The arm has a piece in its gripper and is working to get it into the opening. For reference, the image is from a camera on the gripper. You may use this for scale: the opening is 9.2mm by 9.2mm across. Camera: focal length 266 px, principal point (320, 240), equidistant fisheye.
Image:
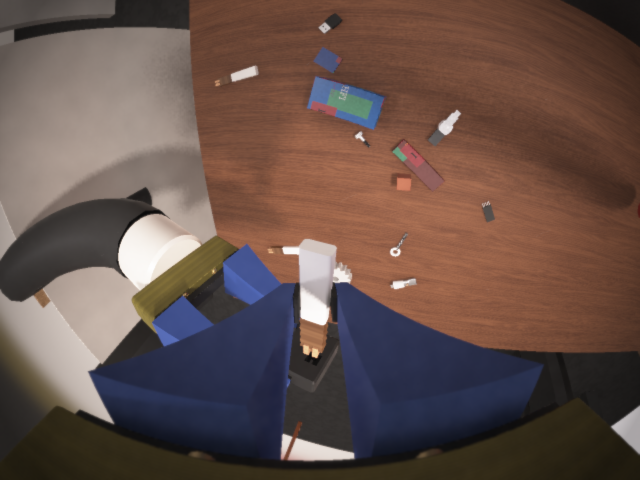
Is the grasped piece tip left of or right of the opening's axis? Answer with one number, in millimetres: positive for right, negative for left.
-0.8

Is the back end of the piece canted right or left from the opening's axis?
Left

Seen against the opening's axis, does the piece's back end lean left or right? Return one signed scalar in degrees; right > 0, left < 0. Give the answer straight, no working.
-2

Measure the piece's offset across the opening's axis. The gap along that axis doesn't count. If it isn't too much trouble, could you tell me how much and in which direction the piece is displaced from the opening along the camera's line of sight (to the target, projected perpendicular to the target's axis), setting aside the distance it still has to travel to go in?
7.9 mm toward the camera

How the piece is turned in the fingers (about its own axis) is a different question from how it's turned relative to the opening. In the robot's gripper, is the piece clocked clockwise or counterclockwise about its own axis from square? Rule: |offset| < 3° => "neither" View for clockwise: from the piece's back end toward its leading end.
Clockwise

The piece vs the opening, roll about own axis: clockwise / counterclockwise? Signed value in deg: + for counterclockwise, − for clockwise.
5

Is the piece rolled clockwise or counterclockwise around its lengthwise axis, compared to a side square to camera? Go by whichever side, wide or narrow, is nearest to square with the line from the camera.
Clockwise
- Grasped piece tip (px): (312, 350)
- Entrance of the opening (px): (313, 358)
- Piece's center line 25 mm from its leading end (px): (314, 325)
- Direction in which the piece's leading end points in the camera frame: [-0.04, 0.83, 0.56]
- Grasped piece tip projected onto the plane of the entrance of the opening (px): (310, 368)
